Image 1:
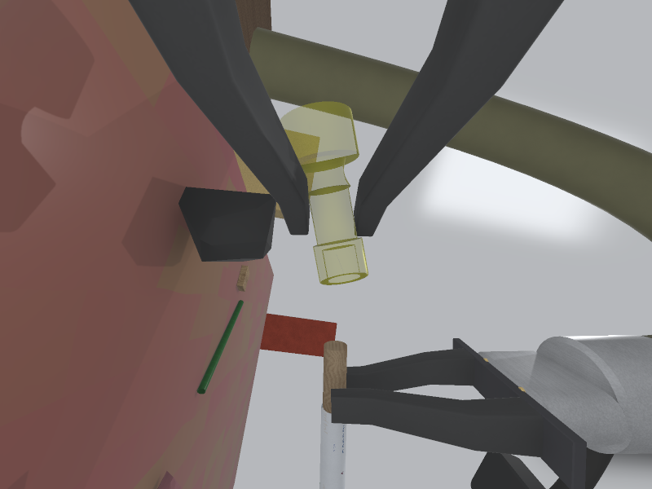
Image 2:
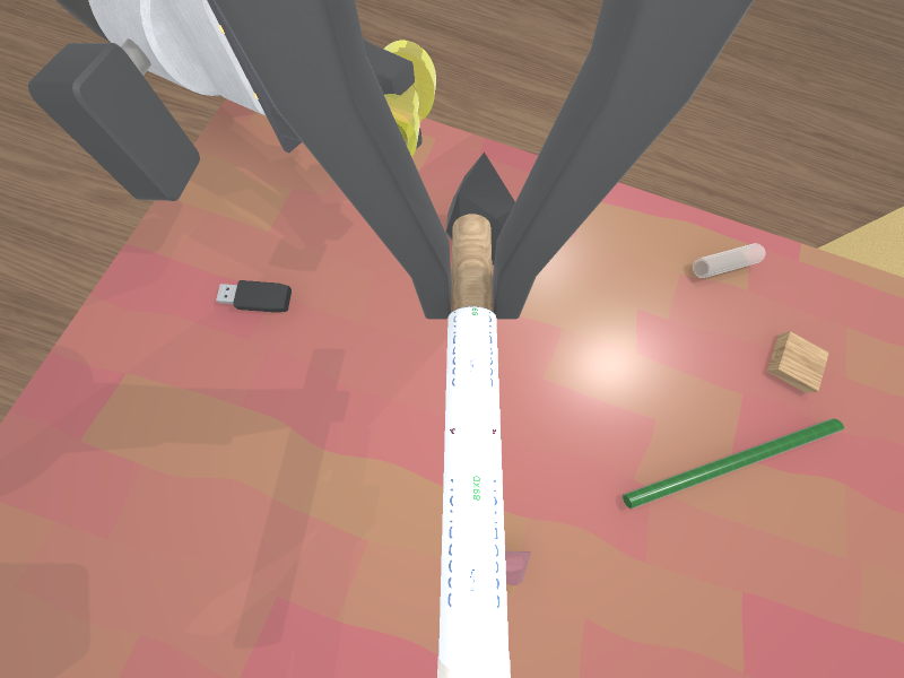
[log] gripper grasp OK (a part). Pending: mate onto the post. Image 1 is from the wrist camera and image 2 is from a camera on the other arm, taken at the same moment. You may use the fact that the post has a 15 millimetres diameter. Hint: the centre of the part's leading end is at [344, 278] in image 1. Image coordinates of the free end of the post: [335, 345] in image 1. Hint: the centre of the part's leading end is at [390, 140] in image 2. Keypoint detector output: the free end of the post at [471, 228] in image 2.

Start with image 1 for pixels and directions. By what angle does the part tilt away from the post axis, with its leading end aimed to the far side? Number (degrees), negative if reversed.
+1.1

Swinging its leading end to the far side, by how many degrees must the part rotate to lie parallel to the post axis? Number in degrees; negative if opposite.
-1.1

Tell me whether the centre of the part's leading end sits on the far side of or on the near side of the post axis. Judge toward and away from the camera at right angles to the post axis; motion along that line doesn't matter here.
near side

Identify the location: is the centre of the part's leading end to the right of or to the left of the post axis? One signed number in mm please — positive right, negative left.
+3.8

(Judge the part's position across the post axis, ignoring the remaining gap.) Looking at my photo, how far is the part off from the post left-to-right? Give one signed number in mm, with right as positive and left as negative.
+3.8 mm

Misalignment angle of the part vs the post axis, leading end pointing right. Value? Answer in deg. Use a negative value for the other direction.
+11.7

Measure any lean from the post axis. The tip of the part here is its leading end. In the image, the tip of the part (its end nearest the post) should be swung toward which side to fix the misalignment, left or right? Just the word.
left
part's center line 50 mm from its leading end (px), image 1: [325, 176]
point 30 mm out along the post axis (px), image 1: [336, 299]
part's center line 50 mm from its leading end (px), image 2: [401, 96]
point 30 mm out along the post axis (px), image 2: [471, 174]
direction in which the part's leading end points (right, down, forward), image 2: [-0.02, 0.80, -0.60]
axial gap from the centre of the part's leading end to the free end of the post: 50.4 mm
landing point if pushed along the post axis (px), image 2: [378, 225]
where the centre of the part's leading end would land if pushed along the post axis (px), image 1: [341, 378]
